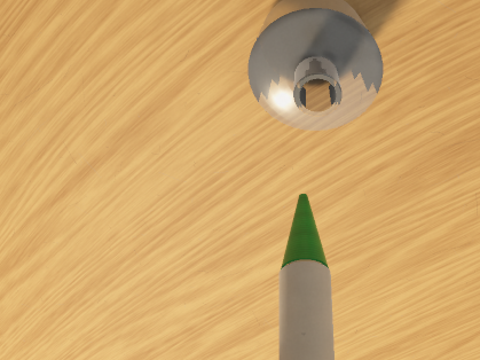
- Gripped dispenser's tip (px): (303, 196)
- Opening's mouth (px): (317, 95)
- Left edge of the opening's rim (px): (299, 96)
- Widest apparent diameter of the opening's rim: 37 px
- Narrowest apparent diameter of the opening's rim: 33 px
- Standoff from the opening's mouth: 42 mm
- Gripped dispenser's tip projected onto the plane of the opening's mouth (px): (303, 125)
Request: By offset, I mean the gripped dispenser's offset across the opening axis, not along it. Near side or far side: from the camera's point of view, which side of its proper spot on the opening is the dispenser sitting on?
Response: Far side
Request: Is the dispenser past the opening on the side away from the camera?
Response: Yes
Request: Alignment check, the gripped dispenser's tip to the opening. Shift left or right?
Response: Right
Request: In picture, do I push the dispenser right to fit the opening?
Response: Yes
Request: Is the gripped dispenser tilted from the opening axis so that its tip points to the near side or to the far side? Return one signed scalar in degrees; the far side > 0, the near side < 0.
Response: -21
